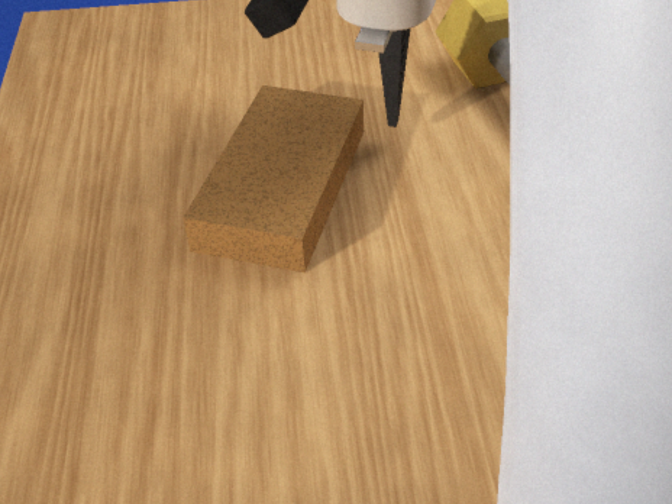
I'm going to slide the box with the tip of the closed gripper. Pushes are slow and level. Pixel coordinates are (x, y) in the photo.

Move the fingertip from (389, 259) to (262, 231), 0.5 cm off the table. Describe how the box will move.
It slides, and turns clockwise by about 25° (seen from above).
